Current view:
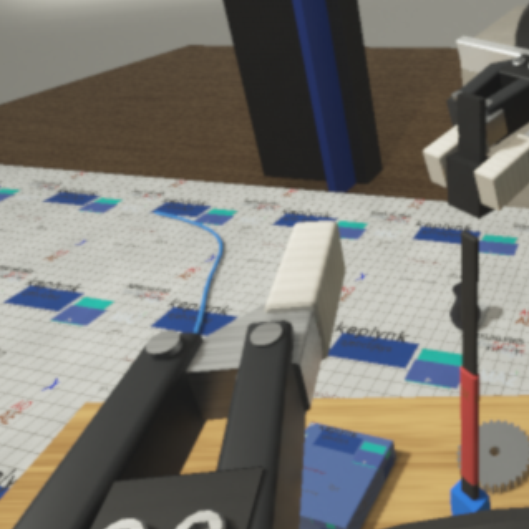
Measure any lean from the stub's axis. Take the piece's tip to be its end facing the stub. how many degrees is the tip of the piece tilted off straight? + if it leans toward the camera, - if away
+3°

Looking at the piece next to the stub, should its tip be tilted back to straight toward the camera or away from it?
Its tip should be tilted back away from the camera.

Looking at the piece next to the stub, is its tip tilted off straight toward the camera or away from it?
Its tip is tilted off toward the camera.

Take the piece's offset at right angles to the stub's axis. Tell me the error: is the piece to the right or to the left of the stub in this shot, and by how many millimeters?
To the right, 1.0 millimeters

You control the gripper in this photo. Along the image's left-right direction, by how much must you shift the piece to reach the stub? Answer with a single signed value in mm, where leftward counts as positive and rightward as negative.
+1.0 mm
